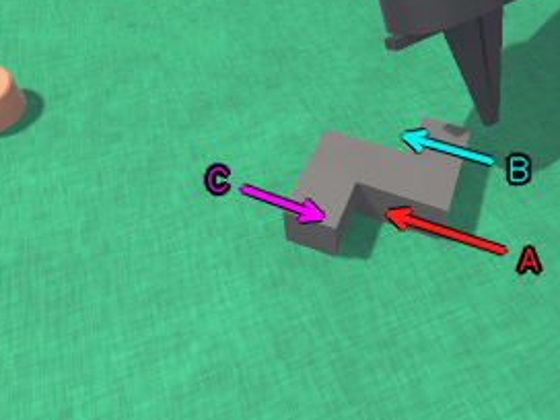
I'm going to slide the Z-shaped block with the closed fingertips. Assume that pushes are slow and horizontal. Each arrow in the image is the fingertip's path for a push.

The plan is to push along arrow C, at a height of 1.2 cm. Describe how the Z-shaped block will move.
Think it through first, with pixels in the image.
The push goes from [244, 188] to [319, 216].
In the image, it goes mostly right.
The center of mass is at [380, 183].
The push's line passes below the center of mass.
Pushing right, below the center of mass, turns it counterclockwise.
Answer: It slides, and turns counterclockwise by about 10° (seen from above).
